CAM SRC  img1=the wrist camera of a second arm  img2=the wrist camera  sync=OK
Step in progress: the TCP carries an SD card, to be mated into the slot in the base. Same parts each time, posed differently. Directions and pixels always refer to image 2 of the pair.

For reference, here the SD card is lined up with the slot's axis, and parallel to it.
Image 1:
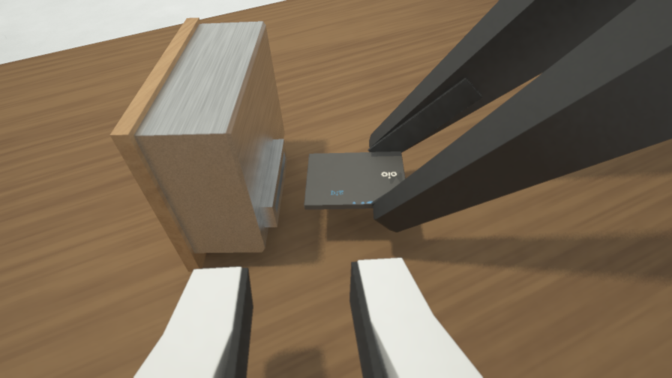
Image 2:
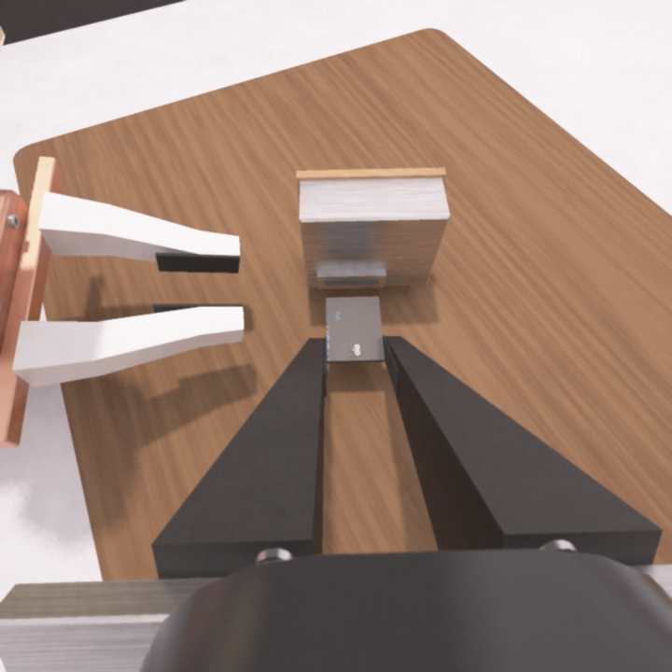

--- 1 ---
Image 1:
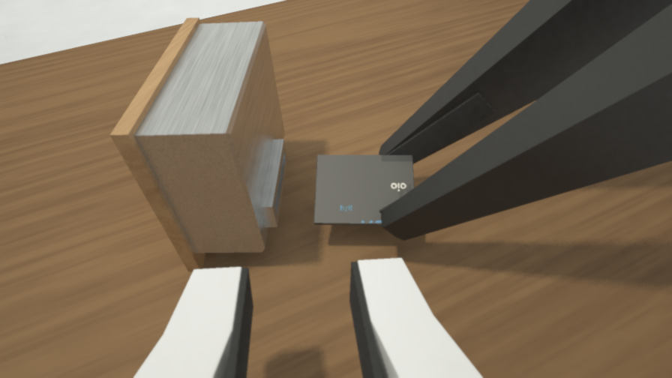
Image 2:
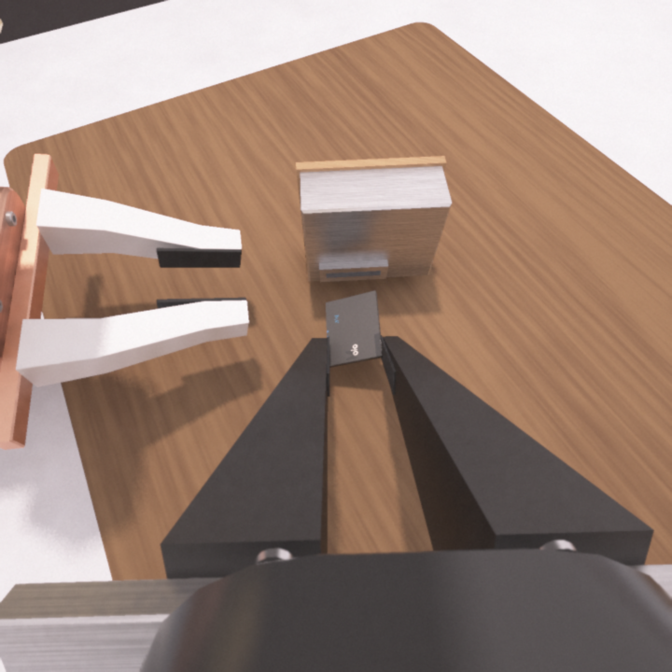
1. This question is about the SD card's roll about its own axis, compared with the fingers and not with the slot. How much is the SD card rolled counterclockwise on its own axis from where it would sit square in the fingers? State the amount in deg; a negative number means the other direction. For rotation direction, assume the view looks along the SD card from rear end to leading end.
22
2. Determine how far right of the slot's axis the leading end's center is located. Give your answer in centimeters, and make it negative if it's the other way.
-0.23
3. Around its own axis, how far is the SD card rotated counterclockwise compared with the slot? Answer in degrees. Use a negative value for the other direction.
22
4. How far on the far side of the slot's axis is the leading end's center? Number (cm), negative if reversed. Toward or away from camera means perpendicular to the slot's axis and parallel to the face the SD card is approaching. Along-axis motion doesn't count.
0.18
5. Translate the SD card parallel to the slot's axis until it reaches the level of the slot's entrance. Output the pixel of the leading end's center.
x=348, y=277
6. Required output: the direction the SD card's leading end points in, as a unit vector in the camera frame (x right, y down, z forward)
[-0.04, -0.89, 0.46]

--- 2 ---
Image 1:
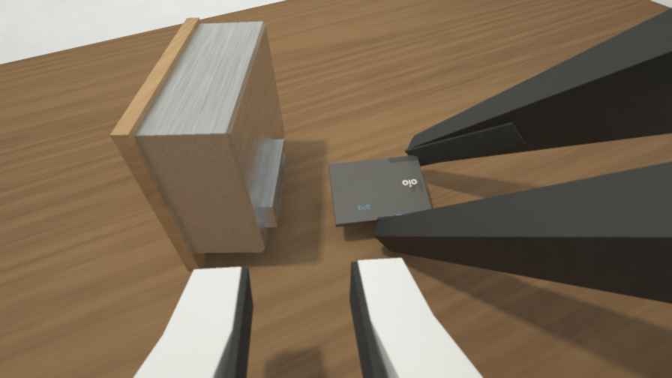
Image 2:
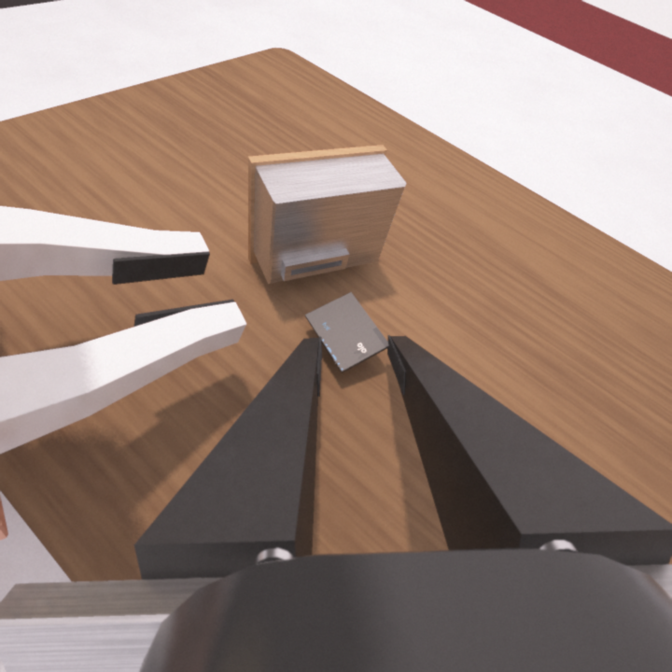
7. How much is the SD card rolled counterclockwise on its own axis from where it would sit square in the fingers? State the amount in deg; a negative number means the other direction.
0
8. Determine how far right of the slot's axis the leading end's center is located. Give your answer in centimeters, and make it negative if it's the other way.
-0.32
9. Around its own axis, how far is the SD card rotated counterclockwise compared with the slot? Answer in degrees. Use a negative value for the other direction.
12
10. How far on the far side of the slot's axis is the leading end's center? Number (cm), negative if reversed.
0.61
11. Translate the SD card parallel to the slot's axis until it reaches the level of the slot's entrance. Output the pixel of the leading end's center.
x=314, y=277
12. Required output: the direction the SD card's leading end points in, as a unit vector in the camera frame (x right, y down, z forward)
[-0.51, -0.75, 0.42]

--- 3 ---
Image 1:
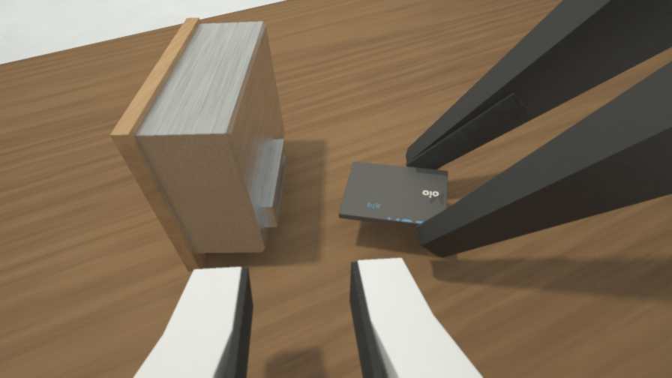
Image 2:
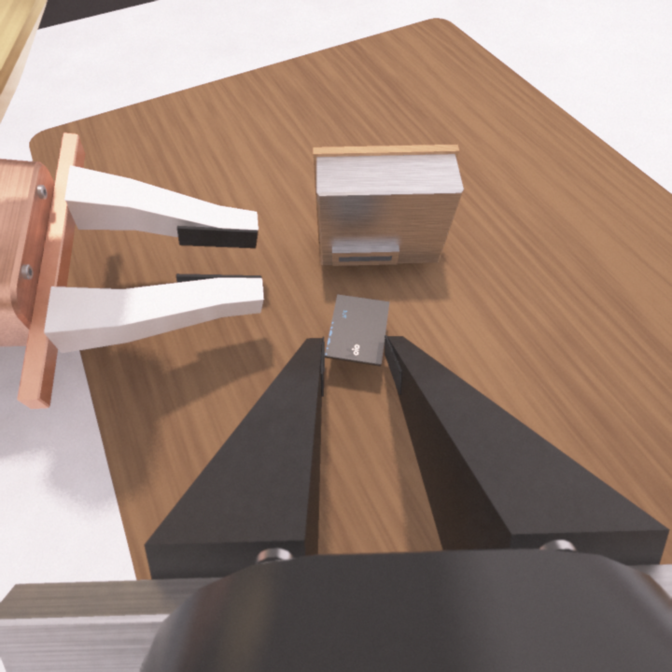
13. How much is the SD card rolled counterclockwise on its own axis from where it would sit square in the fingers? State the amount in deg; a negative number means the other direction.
0
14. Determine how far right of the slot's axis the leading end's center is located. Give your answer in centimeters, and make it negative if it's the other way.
-0.23
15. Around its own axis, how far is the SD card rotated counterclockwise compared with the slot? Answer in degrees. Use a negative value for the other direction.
0
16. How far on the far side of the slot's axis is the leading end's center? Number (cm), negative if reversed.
0.18
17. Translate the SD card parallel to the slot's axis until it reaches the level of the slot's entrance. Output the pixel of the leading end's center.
x=360, y=261
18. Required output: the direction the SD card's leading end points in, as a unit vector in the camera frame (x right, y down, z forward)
[0.17, -0.86, 0.48]

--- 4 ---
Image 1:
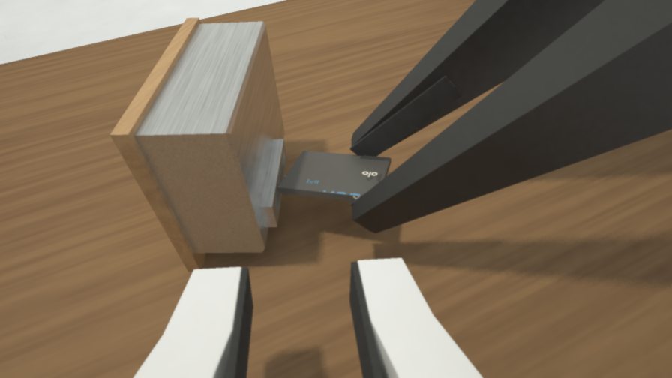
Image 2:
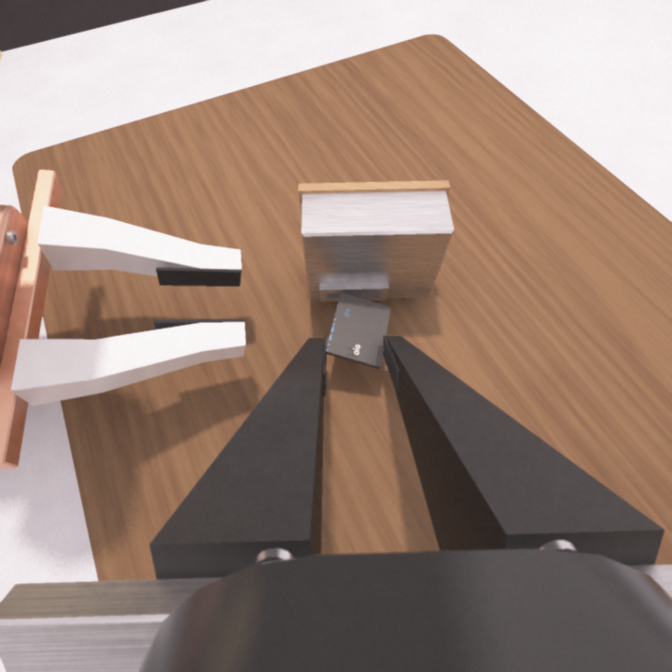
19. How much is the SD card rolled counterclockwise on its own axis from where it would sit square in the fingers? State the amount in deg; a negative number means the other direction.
-12
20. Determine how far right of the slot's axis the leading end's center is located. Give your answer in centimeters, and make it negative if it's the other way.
0.52
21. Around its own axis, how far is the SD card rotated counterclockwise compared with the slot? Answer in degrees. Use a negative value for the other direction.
-12
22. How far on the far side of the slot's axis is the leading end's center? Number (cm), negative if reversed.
0.07
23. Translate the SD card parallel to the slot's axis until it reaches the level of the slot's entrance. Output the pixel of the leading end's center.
x=365, y=295
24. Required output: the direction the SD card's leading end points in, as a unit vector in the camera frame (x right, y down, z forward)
[0.21, -0.83, 0.52]
